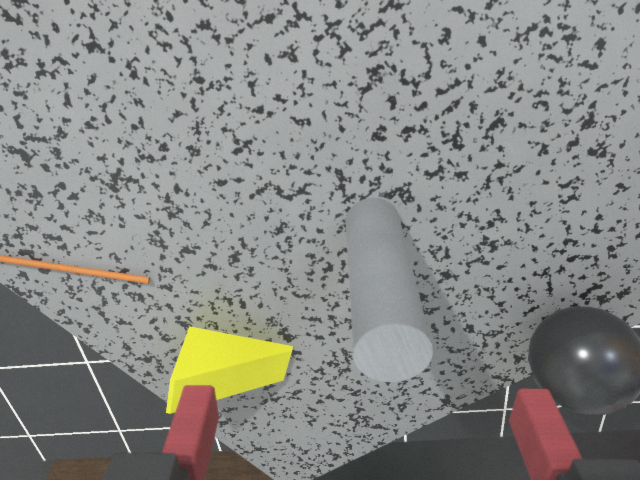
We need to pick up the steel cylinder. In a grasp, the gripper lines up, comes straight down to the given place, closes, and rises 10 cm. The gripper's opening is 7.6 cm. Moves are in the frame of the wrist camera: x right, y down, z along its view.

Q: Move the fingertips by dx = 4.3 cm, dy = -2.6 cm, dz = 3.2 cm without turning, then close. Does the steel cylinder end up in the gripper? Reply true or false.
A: false

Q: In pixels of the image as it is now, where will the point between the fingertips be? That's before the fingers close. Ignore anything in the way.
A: [489, 290]

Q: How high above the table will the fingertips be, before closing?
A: 6.2 cm

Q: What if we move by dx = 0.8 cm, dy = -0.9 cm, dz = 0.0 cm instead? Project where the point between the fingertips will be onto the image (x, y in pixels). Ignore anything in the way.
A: [394, 367]

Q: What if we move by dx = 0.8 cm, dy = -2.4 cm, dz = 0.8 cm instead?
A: [392, 307]
